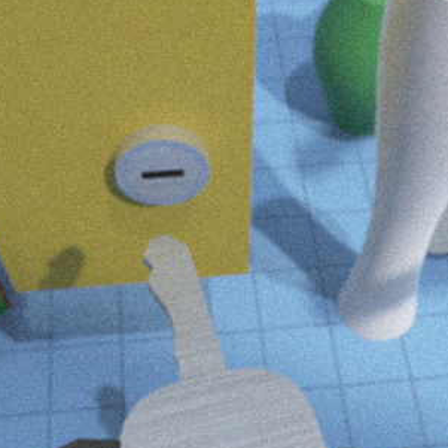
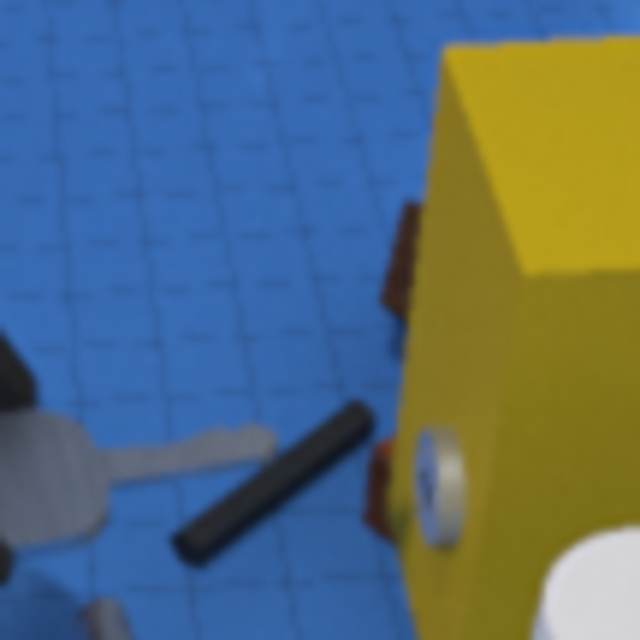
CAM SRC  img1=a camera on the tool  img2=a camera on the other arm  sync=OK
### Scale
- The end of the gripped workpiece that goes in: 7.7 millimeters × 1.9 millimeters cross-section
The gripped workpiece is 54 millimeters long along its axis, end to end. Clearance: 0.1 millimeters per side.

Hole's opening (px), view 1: (162, 174)
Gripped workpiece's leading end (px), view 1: (160, 240)
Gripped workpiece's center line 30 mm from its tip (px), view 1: (208, 402)
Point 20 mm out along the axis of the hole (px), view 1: (168, 261)
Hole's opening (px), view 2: (427, 487)
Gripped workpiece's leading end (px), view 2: (276, 439)
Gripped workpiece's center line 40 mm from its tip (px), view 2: (10, 485)
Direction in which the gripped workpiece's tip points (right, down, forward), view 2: [0.97, -0.17, 0.14]
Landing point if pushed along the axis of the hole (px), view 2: (433, 430)
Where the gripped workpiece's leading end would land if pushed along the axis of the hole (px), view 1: (153, 132)
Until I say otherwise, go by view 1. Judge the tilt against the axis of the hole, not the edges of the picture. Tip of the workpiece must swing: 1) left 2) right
2
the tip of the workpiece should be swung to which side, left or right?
right
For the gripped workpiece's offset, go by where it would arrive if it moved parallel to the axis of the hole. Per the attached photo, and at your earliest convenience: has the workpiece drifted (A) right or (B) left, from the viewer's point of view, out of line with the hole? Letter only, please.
B
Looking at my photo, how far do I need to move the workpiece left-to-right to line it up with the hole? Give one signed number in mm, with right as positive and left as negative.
+1 mm
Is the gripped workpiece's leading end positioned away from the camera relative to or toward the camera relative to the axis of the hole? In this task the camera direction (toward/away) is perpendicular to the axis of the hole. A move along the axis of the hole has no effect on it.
Toward
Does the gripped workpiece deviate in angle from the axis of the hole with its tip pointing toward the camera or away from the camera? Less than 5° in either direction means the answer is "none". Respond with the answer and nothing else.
none
